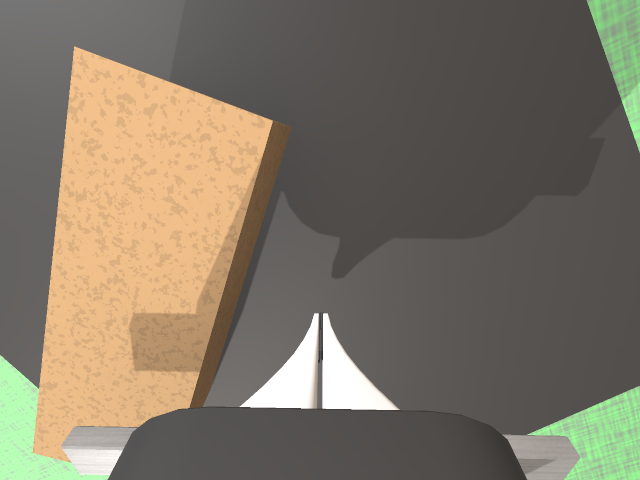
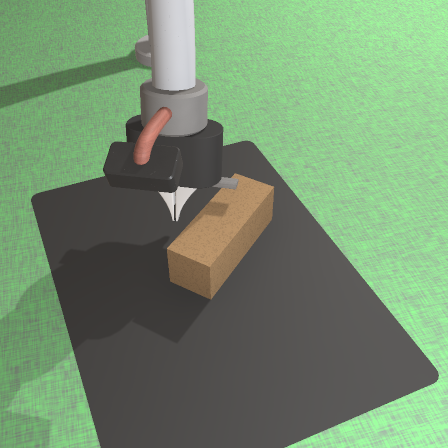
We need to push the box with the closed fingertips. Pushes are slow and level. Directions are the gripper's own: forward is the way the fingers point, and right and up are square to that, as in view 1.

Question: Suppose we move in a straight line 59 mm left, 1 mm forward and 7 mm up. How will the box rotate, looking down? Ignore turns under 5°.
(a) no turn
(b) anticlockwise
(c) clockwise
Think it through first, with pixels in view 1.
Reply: The push goes from (321, 318) to (180, 301).
In view 1, it goes mostly left.
The center of mass is at (167, 283). Projected to the push's height, it's at (178, 273).
The push's line passes below the center of mass.
Pushing left, below the center of mass, turns it clockwise.
Answer: c
